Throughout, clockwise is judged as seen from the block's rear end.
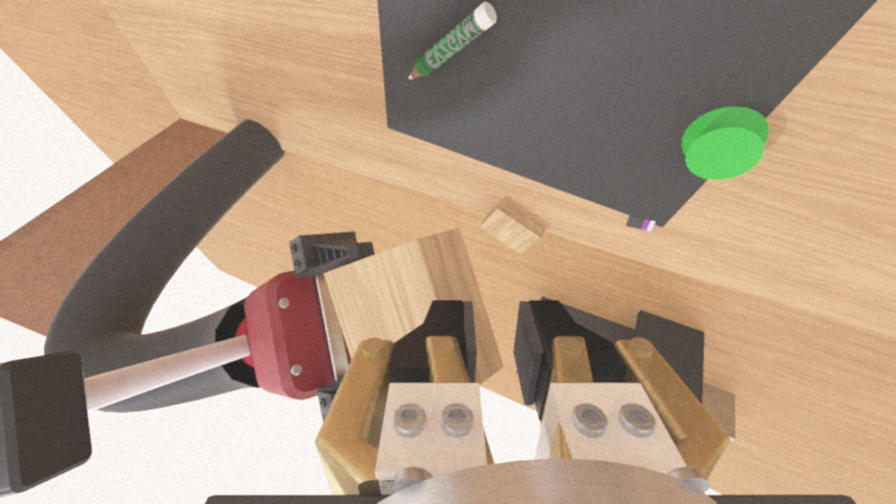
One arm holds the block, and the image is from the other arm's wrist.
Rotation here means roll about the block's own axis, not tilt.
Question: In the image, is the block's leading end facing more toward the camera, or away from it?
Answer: Toward
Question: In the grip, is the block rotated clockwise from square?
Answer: Yes
